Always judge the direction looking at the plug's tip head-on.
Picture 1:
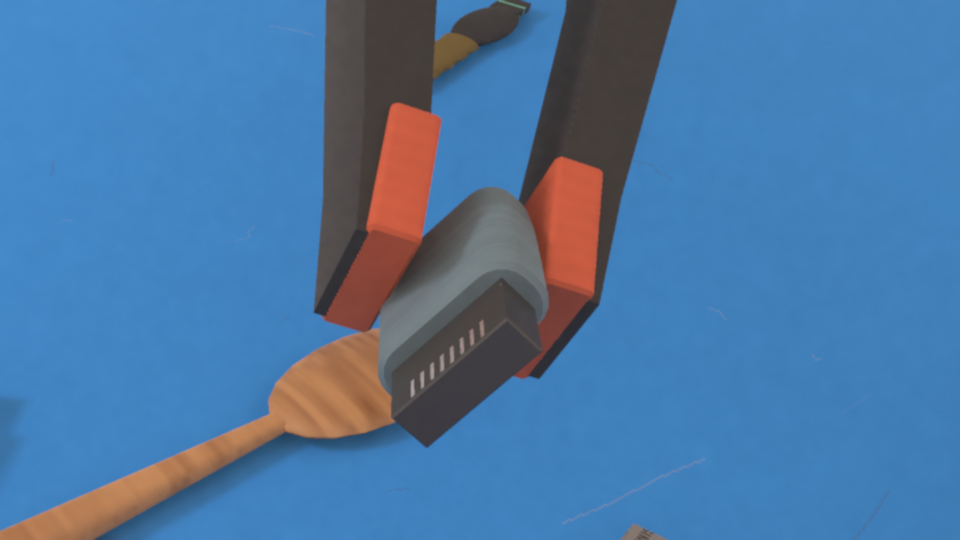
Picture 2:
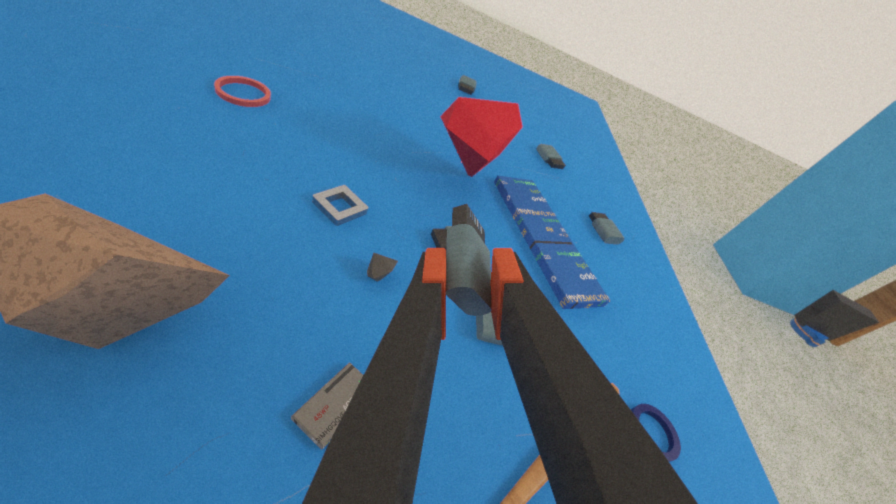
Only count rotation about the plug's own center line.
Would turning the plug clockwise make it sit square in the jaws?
no
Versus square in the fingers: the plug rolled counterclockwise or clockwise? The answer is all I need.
clockwise
